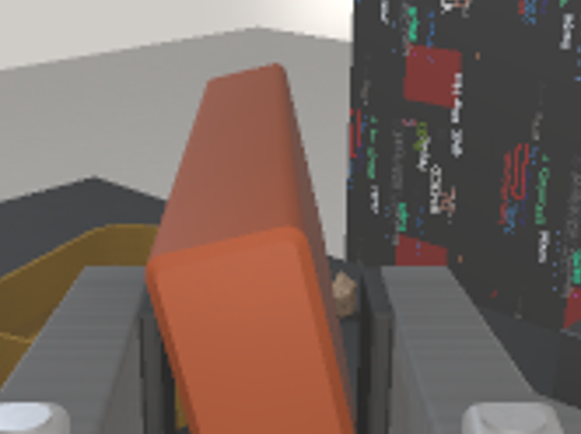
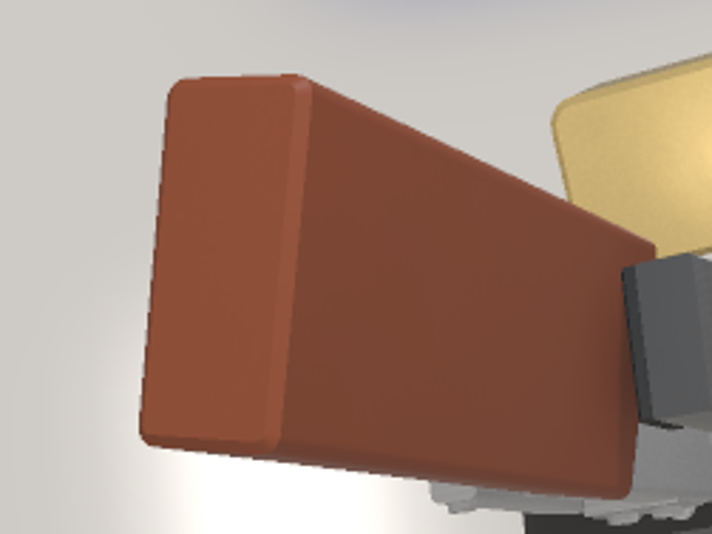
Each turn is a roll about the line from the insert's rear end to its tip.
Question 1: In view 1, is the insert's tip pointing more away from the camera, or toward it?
away
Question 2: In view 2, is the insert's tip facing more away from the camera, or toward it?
toward
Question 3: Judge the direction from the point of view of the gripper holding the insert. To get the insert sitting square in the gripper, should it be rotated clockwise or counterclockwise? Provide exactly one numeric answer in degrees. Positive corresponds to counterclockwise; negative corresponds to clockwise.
-14
